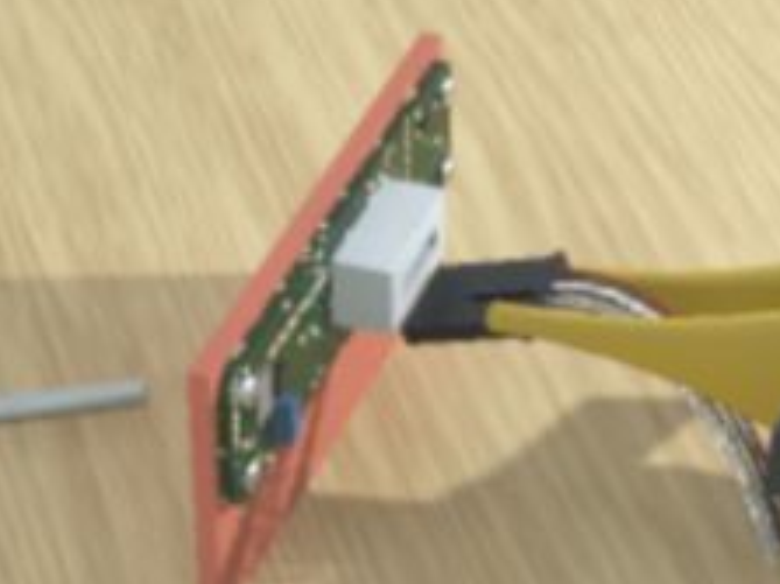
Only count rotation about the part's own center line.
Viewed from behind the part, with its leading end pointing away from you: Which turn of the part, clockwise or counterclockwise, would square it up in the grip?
Clockwise
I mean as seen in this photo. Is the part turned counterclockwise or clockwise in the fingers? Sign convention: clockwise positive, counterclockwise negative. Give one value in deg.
-19
